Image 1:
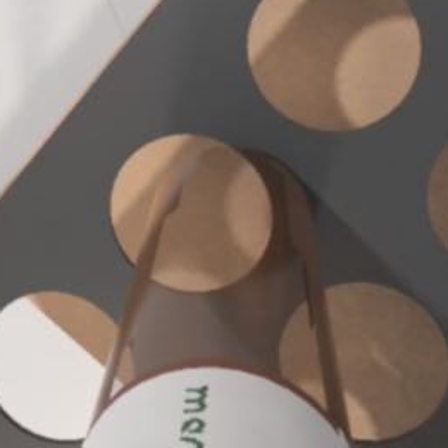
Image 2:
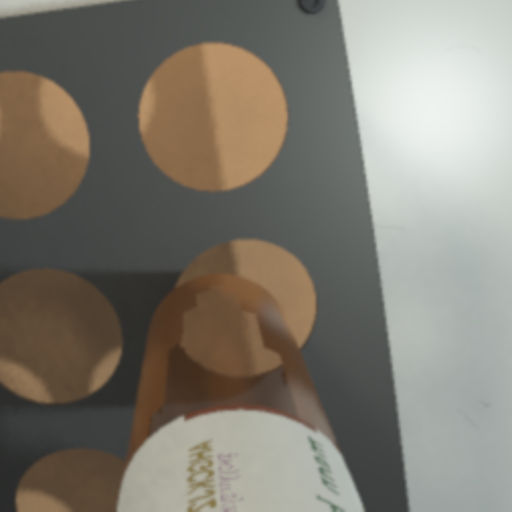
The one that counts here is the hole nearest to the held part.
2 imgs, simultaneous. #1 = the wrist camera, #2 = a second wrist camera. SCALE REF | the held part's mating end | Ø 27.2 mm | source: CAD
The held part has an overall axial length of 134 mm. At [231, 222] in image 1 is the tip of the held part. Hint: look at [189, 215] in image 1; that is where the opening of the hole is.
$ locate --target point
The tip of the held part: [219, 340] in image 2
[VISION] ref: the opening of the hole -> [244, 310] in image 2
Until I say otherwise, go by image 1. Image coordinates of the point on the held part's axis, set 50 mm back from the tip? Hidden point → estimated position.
[222, 393]
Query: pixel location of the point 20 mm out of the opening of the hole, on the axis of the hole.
[174, 261]
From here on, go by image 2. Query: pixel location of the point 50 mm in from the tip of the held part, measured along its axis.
[230, 449]
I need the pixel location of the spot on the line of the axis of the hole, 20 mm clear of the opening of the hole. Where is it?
[258, 340]
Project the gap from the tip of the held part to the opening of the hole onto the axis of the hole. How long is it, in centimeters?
0.19 cm
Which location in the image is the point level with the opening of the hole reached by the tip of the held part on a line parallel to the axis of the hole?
[218, 337]
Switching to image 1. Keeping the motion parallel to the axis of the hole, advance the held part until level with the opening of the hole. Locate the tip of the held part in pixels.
[231, 218]
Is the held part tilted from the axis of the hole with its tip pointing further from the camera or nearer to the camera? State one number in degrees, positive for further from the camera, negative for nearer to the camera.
-1
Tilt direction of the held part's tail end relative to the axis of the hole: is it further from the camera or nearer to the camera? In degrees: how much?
further, 1°
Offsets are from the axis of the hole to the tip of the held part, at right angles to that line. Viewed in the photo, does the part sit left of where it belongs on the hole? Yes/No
No
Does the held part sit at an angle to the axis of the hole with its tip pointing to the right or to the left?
left
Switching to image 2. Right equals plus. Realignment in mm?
6.5 mm
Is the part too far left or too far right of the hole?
left
